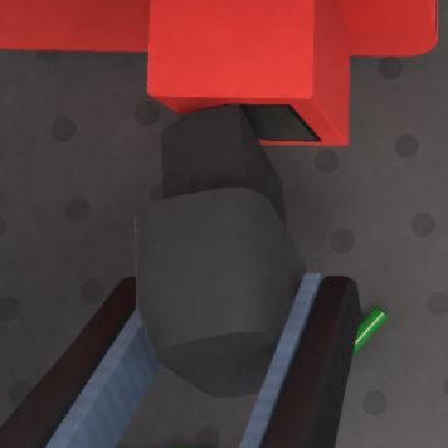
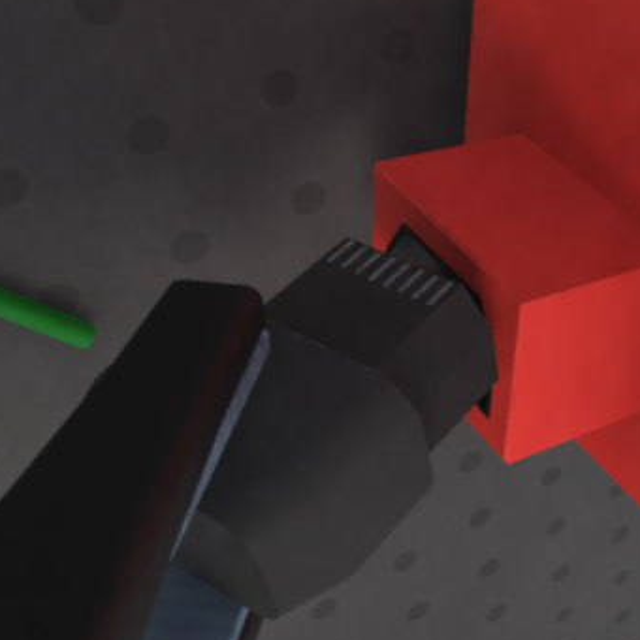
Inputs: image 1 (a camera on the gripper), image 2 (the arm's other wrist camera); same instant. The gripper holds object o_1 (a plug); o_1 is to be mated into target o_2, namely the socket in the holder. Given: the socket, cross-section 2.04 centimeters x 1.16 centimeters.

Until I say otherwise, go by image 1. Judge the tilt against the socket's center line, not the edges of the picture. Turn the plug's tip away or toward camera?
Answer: toward
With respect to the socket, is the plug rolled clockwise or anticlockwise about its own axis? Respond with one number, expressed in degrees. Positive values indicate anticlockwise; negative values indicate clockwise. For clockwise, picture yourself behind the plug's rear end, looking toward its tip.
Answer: 1
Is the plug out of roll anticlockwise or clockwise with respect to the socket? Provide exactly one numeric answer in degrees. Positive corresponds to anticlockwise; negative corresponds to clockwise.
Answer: 1
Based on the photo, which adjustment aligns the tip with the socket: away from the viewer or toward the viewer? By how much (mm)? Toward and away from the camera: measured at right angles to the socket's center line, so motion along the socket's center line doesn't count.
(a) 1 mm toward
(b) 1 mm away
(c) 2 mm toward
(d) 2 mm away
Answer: d
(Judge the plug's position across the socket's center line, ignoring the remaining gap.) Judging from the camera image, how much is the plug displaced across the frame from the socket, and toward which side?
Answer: 5 mm toward the left
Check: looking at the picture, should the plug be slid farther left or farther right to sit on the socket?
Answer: Farther right
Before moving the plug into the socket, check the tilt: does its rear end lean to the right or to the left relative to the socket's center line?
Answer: Right
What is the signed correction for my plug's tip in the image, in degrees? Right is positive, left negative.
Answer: 5°
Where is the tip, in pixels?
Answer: (222, 152)
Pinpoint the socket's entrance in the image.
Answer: (261, 124)
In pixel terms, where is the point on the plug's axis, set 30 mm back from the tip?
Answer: (237, 354)
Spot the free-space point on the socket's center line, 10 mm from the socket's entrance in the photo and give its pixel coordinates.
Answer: (260, 192)
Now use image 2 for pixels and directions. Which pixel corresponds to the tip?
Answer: (412, 301)
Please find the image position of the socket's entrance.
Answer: (437, 310)
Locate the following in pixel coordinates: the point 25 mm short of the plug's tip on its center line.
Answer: (227, 473)
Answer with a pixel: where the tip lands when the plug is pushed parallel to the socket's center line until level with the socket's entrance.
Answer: (454, 290)
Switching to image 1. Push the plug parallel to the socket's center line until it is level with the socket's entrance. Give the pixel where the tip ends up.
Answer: (223, 118)
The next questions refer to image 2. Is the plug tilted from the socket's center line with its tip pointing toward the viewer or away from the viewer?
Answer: Away
